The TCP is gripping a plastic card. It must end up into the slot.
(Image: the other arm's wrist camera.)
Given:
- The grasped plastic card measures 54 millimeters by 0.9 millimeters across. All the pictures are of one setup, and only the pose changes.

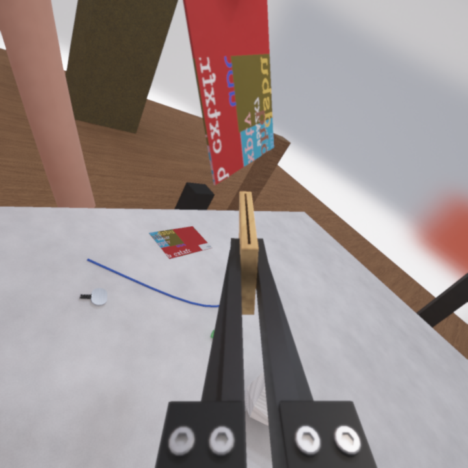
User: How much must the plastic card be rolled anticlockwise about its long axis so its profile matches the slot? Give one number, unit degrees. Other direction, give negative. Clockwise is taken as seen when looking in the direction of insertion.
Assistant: +32
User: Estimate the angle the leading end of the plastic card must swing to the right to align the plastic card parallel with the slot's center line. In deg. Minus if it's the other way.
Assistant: -7
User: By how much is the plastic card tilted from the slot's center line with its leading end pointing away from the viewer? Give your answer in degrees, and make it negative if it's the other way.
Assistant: 0
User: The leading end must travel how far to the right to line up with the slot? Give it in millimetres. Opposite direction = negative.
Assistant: +0.1
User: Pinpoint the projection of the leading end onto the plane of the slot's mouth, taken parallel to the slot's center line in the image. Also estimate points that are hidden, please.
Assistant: (246, 214)
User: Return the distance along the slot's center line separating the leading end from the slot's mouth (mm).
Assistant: 26.6

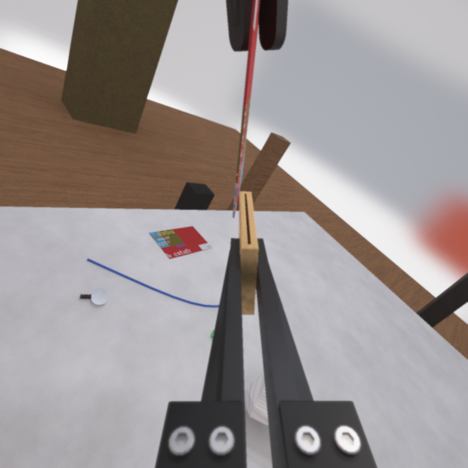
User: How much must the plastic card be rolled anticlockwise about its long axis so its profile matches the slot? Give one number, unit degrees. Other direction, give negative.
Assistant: +5
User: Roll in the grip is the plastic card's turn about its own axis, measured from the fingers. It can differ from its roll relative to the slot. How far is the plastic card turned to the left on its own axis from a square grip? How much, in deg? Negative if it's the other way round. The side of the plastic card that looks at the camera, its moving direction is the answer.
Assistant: +32
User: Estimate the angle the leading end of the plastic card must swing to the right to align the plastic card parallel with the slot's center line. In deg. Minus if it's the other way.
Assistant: +5
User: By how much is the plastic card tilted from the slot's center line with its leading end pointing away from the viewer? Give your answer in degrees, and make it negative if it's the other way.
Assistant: 0
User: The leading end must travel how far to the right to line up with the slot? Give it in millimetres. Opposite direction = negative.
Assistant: +4.7
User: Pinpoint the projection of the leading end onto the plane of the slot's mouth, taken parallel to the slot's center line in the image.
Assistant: (238, 212)
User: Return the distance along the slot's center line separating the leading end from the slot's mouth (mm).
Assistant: 11.2

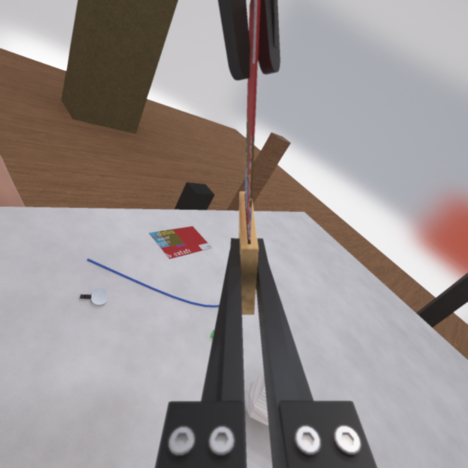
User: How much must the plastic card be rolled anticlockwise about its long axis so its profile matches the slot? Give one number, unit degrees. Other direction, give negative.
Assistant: 0
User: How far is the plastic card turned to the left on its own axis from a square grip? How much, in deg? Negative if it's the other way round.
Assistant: -26
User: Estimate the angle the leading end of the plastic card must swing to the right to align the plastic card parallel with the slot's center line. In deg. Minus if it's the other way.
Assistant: 0
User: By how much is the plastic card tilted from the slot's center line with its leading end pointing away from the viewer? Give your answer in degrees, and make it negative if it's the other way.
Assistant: 0
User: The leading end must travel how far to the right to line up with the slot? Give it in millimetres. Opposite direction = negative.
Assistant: 0.0
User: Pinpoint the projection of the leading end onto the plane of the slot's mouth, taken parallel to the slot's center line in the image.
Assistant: (247, 214)
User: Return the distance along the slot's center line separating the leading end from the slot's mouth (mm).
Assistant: 2.1

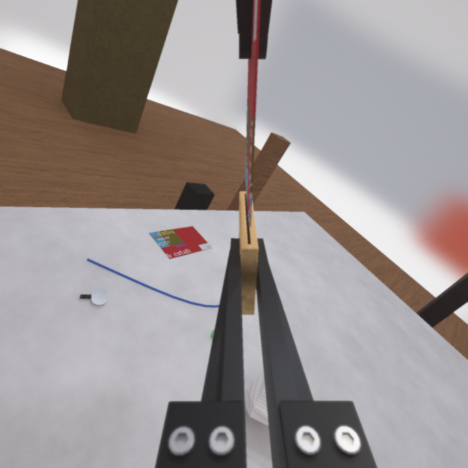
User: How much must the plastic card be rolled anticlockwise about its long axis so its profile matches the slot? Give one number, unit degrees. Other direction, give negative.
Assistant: 0
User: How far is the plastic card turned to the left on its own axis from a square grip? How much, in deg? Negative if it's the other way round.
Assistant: 0
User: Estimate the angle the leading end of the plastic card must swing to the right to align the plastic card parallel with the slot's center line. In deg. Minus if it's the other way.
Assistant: 0
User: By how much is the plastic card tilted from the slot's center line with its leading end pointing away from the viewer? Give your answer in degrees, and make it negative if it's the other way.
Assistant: 0
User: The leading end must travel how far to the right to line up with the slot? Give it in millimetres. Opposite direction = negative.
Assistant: 0.0
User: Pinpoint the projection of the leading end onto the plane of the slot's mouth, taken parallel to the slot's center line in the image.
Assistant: (247, 214)
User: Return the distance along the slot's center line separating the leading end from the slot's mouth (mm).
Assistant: 8.2

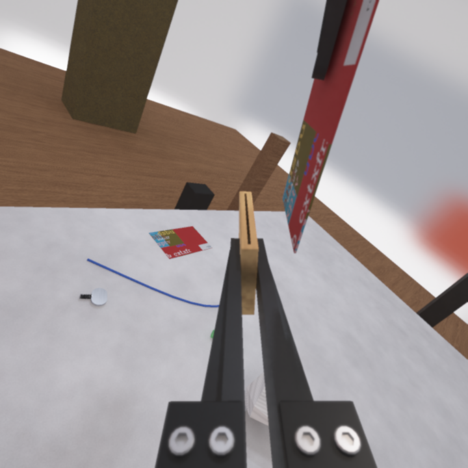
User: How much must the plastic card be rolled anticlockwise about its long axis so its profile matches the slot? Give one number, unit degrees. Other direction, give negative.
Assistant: +4
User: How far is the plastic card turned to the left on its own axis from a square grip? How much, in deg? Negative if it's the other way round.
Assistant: -12
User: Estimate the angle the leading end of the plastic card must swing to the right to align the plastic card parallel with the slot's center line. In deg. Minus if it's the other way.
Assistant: +8
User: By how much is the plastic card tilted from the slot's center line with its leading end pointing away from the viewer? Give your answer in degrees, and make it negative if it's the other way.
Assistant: -2
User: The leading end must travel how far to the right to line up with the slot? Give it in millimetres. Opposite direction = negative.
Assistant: -20.3
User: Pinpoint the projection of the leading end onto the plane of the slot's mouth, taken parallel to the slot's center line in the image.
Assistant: (287, 225)
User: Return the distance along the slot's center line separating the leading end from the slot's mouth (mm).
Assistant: 2.1
